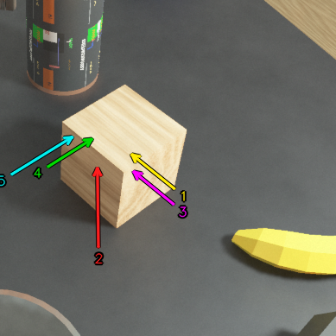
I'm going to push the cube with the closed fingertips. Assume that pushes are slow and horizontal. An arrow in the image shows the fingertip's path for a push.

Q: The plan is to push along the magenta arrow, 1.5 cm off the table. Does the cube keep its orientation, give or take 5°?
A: No
